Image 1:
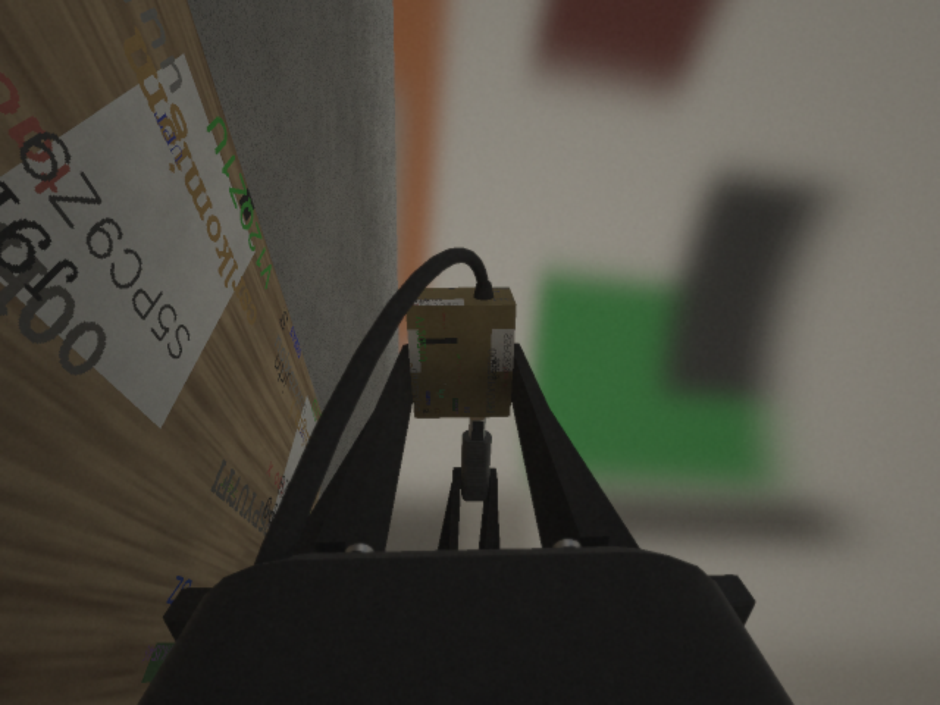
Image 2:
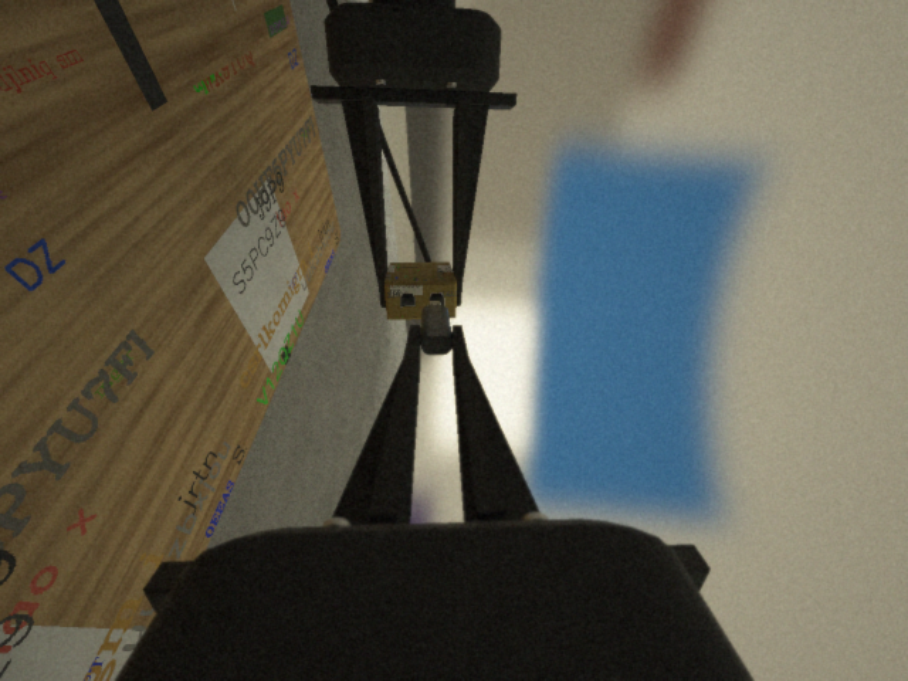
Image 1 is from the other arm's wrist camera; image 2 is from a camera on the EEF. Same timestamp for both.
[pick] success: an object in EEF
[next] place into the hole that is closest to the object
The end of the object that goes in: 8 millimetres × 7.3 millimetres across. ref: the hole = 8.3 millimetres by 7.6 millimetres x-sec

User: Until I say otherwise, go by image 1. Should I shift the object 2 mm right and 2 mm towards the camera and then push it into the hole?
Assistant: Yes. It's already straight, so go ahead.

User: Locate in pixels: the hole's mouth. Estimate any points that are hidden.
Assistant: (481, 406)

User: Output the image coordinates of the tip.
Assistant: (477, 416)

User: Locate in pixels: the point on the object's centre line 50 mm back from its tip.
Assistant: (474, 491)

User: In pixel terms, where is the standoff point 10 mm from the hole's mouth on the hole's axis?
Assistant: (481, 423)

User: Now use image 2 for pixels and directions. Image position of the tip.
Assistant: (434, 306)

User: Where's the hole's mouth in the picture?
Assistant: (436, 299)

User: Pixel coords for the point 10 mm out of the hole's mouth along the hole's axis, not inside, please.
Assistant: (437, 305)

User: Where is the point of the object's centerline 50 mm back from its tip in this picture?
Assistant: (436, 343)

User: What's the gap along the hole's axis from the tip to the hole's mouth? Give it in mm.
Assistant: 7 mm

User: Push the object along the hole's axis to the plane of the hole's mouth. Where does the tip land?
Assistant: (433, 302)

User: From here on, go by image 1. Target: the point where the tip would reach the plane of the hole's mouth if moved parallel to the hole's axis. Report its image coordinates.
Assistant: (477, 404)
